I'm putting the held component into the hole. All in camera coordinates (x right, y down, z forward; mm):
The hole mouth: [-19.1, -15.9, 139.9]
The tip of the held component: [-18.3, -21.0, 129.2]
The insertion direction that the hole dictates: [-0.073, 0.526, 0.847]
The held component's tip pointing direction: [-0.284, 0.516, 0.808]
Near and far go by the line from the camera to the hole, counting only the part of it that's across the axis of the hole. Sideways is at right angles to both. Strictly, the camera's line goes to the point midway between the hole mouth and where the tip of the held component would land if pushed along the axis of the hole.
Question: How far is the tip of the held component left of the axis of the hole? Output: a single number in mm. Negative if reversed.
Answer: 0.2
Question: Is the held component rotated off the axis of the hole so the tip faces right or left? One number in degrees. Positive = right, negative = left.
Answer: -12
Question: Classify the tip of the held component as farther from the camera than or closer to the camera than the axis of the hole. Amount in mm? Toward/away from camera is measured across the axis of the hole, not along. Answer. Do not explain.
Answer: 1.3 mm closer
